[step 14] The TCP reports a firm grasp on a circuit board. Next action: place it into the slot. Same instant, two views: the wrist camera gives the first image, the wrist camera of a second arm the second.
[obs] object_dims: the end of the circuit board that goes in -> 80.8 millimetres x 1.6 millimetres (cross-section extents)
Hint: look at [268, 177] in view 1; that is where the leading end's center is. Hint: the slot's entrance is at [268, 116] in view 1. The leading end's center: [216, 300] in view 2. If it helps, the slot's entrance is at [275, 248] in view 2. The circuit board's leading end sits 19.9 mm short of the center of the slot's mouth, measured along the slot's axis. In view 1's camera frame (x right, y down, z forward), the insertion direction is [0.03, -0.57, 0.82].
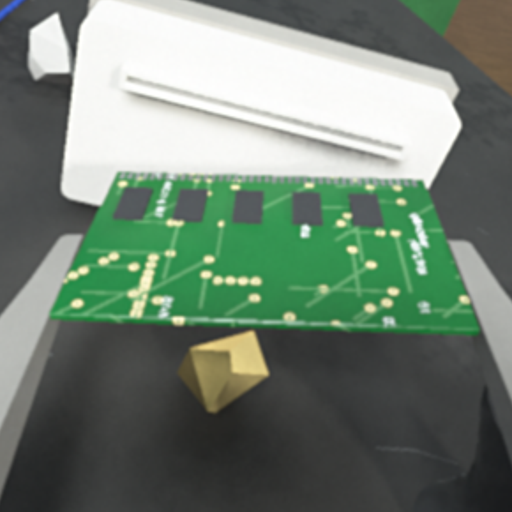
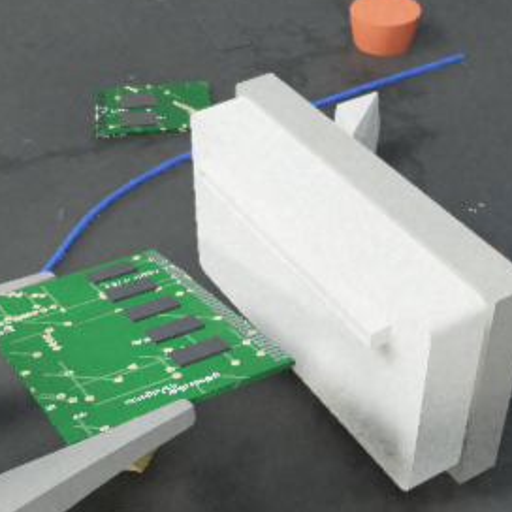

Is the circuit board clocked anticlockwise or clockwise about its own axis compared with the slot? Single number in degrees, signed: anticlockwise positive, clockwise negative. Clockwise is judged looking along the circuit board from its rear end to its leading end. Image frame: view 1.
15
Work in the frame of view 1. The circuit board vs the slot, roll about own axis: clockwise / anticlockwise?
anticlockwise
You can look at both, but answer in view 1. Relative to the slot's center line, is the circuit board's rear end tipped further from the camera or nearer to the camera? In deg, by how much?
nearer, 4°
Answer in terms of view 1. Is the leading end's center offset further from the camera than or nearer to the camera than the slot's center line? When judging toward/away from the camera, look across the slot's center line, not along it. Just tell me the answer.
further
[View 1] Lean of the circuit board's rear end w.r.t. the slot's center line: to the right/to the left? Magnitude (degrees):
left, 1°
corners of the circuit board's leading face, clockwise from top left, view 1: [124, 171], [416, 178], [415, 183], [124, 176]
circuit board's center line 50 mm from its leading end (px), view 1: [261, 302]
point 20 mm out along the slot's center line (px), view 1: [267, 153]
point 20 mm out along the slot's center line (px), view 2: [211, 274]
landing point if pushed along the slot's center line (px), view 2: [279, 273]
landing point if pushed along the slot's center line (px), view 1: [268, 139]
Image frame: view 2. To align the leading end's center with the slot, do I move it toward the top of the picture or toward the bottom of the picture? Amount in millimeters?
up, 6.7 mm
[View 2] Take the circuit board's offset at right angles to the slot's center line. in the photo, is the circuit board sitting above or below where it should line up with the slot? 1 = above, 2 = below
2
